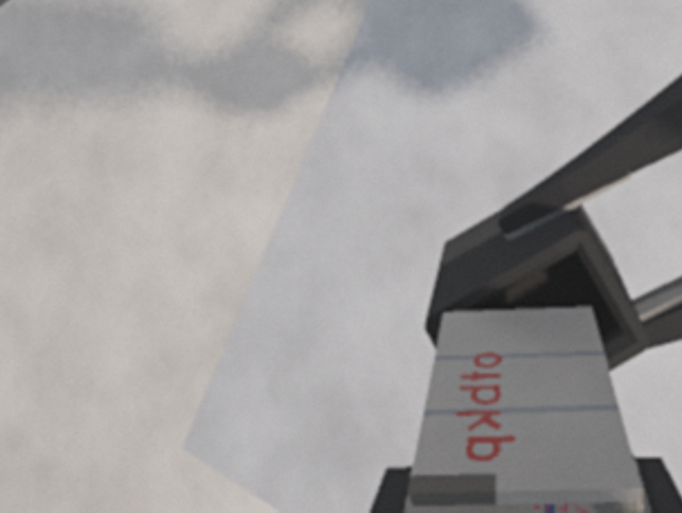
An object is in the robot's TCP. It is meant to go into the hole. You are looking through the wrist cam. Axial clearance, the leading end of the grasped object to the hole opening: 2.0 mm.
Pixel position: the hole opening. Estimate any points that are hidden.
x=536, y=334
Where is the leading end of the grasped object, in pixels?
x=519, y=353
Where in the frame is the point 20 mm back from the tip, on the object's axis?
x=522, y=416
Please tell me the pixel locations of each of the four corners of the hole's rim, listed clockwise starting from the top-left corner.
x=446, y=330, x=577, y=253, x=626, y=338, x=494, y=415
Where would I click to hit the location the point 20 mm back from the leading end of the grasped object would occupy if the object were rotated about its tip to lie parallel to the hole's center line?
x=522, y=415
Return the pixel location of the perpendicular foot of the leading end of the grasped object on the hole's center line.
x=536, y=339
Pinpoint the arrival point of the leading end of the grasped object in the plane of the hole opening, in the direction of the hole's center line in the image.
x=519, y=347
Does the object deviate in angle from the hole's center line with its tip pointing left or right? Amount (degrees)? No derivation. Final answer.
0°
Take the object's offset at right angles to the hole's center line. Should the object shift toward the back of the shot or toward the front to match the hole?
Toward the front
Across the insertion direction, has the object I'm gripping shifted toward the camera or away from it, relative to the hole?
It has shifted away from the camera.
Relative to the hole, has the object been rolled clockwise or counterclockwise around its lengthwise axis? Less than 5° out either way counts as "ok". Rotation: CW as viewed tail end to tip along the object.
Clockwise
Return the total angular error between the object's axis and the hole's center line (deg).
1°
